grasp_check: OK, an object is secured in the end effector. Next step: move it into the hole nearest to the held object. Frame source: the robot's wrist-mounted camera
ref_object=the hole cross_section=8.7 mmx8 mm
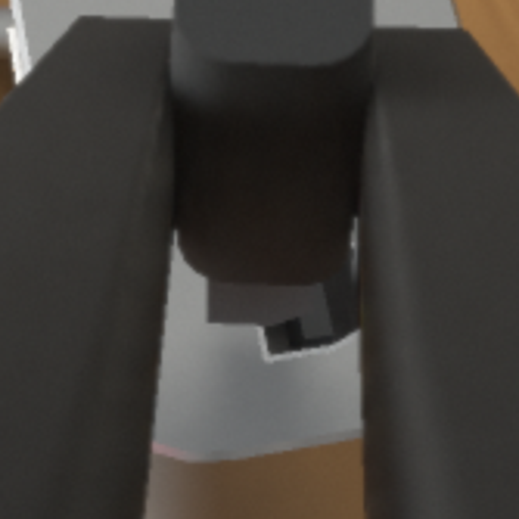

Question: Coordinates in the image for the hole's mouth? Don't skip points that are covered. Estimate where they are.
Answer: [310, 293]

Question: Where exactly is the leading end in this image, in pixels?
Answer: [262, 273]

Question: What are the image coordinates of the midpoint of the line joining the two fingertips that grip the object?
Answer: [268, 124]

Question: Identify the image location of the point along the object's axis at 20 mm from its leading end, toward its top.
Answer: [267, 149]

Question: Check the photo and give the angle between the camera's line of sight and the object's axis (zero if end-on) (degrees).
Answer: 23

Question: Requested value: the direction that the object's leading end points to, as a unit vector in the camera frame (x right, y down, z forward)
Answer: [0.05, 0.47, 0.88]

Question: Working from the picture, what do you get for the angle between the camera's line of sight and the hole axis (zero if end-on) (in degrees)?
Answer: 23

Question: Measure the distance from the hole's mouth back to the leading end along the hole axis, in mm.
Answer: 10.2

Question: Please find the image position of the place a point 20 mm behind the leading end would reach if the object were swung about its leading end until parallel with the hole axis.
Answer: [266, 144]

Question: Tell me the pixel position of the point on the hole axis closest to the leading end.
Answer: [315, 235]

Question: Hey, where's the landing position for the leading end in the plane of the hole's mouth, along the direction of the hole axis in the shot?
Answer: [260, 329]

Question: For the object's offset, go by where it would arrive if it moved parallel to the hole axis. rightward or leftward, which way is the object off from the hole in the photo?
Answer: leftward

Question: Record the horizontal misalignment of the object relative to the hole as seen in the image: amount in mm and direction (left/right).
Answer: 3.6 mm left

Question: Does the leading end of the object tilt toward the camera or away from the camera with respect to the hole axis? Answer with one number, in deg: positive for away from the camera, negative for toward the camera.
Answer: +1

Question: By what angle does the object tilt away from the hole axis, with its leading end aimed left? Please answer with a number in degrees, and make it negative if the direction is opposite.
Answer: 0

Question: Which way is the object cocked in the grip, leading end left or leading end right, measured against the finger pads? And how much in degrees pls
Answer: 0°

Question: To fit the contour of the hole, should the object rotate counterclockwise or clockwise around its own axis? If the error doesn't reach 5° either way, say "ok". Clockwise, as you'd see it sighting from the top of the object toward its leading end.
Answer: counterclockwise

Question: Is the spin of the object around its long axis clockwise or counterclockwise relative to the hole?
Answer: clockwise

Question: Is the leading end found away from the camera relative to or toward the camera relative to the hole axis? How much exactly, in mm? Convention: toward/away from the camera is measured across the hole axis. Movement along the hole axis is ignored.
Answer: 3.2 mm toward

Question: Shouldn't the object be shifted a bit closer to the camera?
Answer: No
